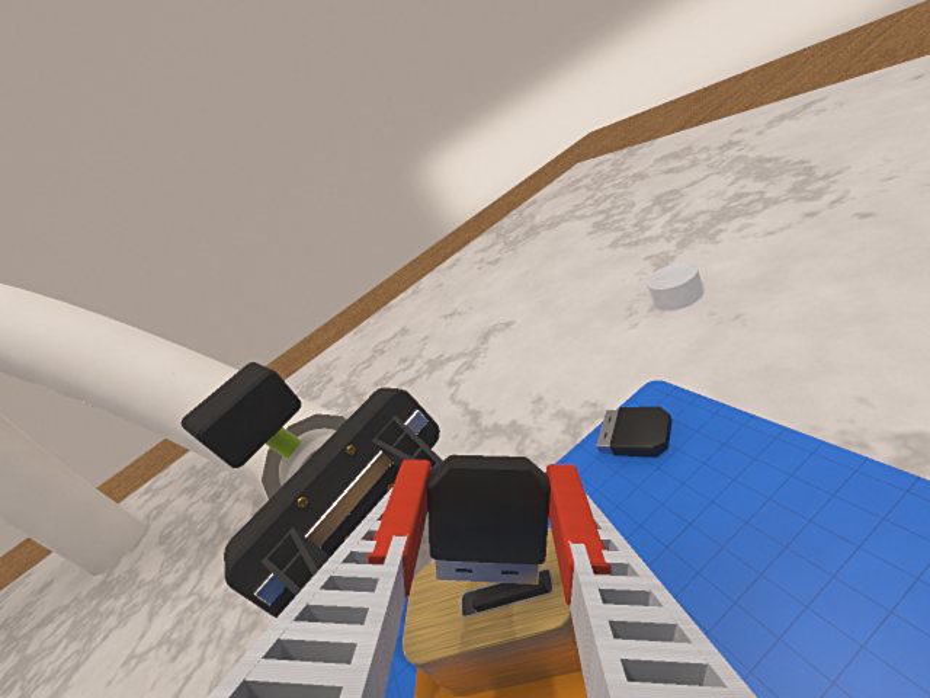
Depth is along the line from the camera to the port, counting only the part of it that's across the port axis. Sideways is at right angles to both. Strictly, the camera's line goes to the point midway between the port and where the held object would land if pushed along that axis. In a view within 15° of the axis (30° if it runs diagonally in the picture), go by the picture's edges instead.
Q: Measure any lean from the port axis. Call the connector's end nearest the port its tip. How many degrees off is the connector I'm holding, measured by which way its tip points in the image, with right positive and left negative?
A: -30°
